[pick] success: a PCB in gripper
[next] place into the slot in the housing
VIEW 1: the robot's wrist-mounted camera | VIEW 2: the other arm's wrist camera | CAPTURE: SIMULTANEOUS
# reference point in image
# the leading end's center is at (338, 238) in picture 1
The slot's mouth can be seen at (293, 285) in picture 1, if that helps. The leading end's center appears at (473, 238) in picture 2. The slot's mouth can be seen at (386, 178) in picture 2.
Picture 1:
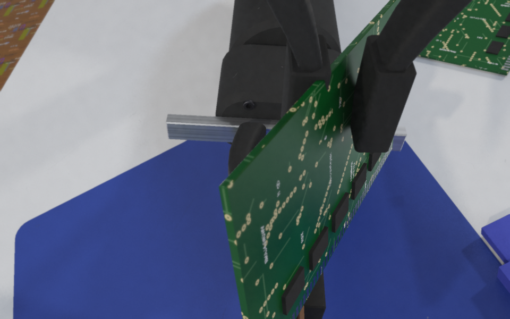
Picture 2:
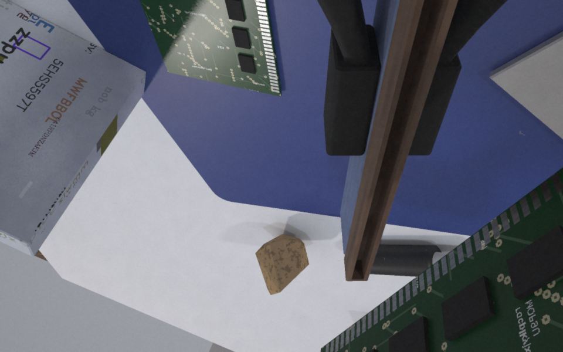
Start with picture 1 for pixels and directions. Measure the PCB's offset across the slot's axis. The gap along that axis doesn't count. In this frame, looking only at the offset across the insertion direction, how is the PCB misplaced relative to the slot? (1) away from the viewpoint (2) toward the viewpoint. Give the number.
1
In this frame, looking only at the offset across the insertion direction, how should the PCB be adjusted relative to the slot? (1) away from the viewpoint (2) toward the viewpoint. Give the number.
2
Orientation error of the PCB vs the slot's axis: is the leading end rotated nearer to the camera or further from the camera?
Nearer
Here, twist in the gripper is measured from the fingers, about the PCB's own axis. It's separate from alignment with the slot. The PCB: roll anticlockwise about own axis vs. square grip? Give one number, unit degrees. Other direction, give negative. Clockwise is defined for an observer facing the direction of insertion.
-31.1
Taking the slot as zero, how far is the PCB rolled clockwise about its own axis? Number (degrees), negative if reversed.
28.1
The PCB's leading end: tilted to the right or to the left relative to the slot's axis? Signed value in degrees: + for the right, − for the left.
11.3
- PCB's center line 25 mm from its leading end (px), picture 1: (340, 171)
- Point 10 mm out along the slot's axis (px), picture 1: (297, 270)
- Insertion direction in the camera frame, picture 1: [-0.04, 0.64, 0.77]
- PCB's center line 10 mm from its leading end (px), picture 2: (481, 286)
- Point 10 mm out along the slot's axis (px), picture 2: (392, 221)
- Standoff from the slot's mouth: 17.4 mm
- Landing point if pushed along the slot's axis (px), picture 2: (452, 156)
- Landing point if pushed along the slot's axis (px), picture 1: (328, 266)
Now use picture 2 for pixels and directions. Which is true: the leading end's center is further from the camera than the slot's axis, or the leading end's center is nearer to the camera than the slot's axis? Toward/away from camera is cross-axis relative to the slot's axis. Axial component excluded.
Nearer
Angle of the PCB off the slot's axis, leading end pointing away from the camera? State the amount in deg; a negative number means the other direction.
14.1
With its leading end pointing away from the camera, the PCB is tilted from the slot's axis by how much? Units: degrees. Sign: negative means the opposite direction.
14.1
